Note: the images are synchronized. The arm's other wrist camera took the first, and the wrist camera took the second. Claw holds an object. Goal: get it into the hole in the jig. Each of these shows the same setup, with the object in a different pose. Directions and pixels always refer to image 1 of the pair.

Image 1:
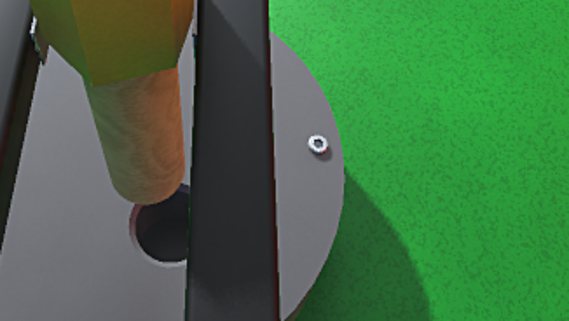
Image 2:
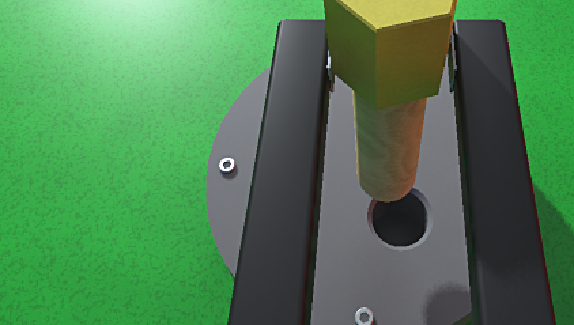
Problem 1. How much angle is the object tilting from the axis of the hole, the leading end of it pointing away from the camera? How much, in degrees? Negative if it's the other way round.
1
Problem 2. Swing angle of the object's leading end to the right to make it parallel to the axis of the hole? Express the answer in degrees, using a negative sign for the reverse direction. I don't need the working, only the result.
-2
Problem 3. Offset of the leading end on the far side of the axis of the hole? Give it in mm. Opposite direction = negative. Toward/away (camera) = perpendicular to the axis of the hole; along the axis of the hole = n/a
5.7
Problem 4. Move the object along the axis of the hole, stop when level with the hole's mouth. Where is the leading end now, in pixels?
(150, 205)

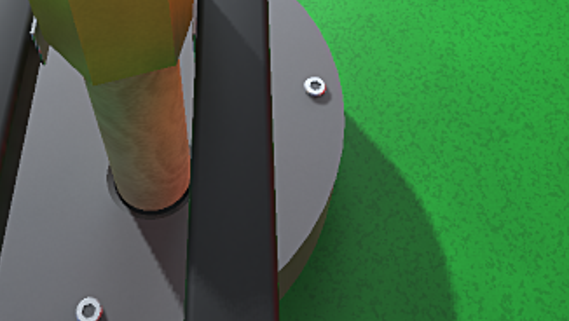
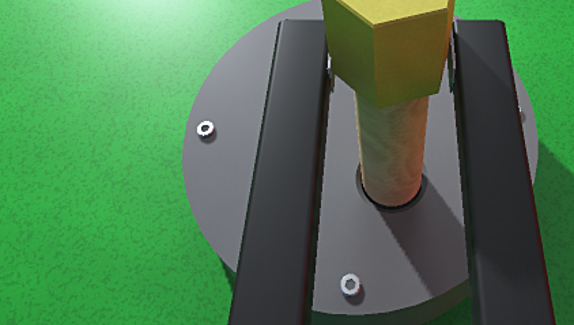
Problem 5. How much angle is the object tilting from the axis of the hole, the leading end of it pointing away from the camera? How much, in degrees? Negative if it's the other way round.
0
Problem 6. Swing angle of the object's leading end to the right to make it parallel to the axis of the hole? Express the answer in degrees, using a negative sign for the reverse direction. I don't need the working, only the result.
0
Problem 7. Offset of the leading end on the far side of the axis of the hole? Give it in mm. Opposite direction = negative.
0.0
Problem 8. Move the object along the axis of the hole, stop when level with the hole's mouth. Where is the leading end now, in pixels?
(153, 173)

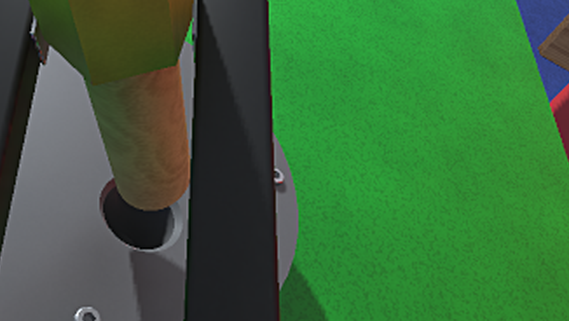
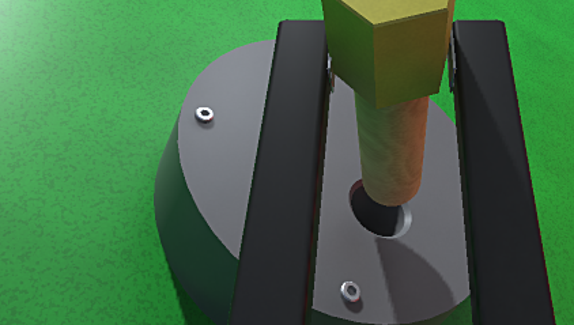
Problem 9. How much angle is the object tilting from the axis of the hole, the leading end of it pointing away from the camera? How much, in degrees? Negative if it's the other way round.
28
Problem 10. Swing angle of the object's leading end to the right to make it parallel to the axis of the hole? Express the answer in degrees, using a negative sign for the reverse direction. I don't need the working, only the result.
-17
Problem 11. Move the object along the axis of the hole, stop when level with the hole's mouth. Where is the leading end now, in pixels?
(132, 206)

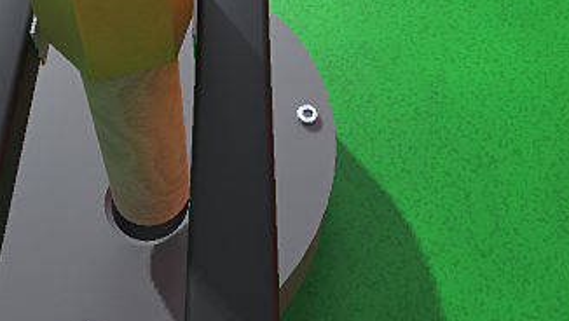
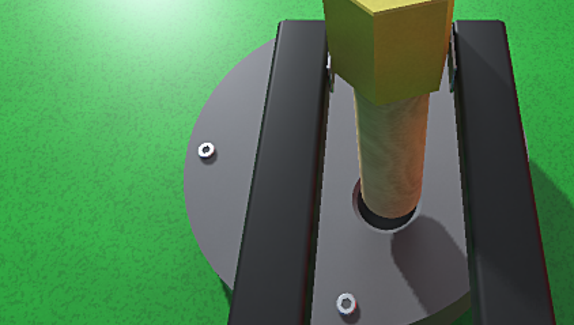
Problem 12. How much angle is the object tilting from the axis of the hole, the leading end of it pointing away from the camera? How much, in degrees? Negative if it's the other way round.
-2
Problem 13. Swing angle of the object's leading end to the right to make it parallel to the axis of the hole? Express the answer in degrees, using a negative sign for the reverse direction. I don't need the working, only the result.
1
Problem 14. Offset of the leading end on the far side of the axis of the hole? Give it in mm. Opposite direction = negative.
-1.8
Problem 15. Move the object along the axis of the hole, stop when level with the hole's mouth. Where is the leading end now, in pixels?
(154, 204)
